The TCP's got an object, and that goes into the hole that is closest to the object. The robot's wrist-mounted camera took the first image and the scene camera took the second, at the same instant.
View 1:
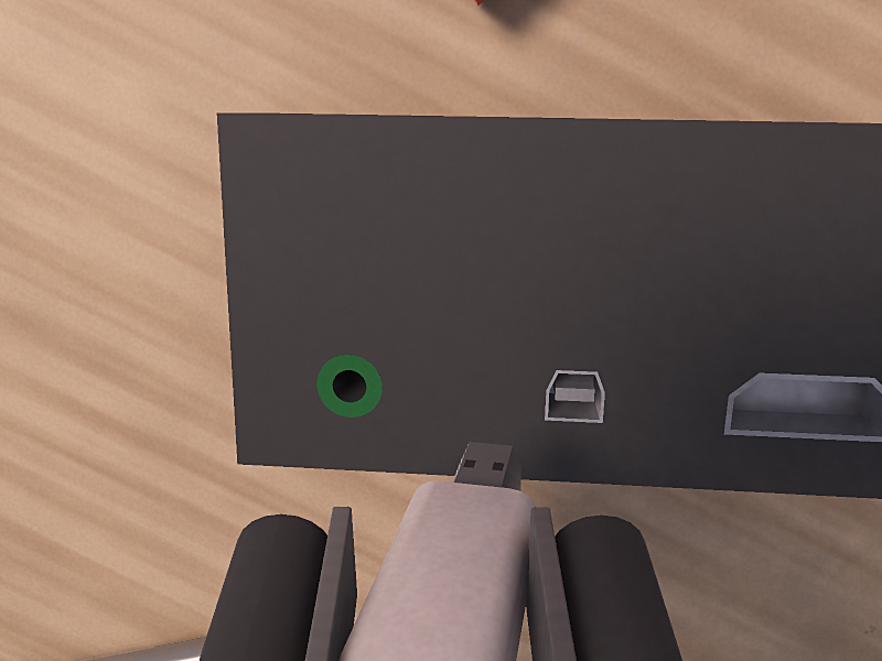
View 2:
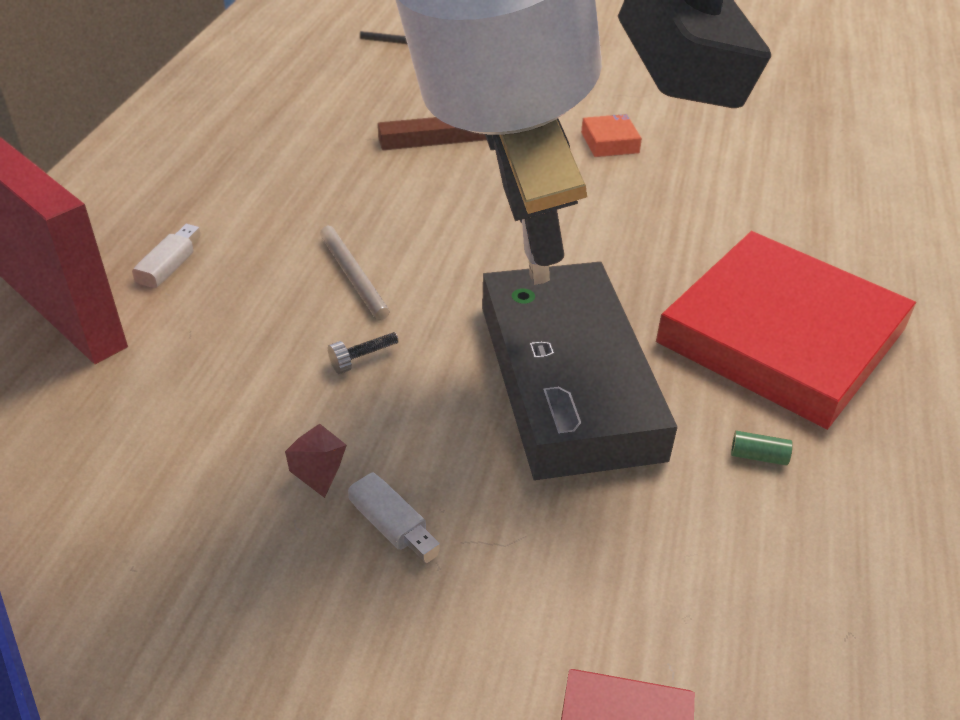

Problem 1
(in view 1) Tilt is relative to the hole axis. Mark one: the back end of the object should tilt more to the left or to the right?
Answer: right
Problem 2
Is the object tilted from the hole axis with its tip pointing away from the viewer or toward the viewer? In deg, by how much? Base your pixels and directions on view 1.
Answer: 5 deg toward
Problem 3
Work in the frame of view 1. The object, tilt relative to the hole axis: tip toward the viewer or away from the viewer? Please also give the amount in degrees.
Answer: 5 deg toward
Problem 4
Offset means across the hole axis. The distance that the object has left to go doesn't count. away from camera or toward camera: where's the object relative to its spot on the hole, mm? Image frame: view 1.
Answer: toward camera, 2 mm
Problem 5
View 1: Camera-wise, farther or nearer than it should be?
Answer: Nearer
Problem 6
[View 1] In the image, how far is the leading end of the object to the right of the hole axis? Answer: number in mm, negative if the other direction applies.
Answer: -13
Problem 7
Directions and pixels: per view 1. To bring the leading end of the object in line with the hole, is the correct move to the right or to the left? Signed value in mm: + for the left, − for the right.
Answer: -13
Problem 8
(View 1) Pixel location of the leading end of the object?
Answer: (490, 467)
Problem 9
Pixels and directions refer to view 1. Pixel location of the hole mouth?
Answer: (575, 396)
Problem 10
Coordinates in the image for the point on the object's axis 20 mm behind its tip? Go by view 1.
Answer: (461, 561)
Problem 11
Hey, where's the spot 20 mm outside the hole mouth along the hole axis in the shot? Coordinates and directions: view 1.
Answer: (585, 445)
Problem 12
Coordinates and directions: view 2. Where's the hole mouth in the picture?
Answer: (542, 349)
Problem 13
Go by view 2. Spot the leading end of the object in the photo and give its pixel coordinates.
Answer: (540, 279)
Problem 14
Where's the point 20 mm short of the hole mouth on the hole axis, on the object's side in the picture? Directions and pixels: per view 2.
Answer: (545, 314)
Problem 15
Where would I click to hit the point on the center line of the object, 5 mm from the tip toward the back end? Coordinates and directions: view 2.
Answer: (539, 269)
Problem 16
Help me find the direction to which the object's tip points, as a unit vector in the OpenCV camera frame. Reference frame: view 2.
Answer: [0.09, 0.79, 0.60]
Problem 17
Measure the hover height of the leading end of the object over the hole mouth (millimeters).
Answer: 29
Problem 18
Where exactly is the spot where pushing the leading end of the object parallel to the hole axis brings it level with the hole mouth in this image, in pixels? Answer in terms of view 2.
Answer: (535, 329)
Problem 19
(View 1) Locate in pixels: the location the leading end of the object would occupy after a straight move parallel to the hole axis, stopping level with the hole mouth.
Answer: (495, 391)
